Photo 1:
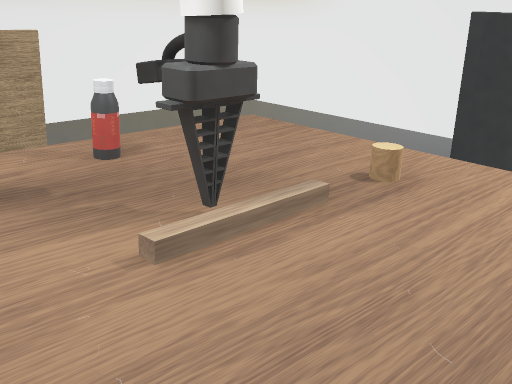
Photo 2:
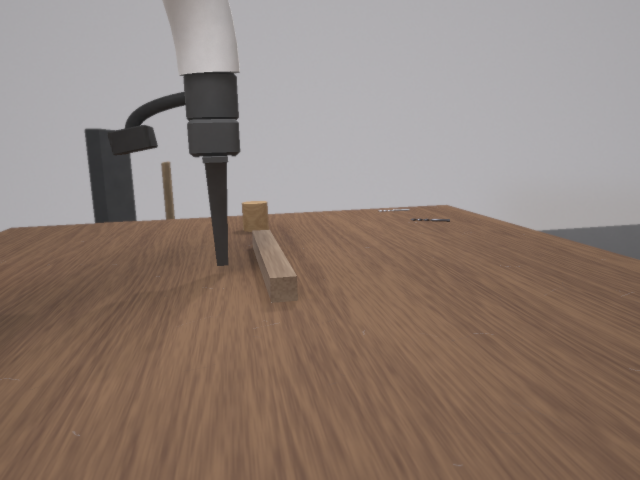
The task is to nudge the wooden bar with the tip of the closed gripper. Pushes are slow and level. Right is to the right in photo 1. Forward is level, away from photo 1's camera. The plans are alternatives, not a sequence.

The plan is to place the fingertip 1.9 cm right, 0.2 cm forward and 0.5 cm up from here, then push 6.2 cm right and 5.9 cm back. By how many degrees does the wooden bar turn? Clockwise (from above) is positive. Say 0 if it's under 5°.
25

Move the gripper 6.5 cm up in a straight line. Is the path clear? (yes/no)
yes

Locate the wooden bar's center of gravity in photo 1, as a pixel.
[246, 215]
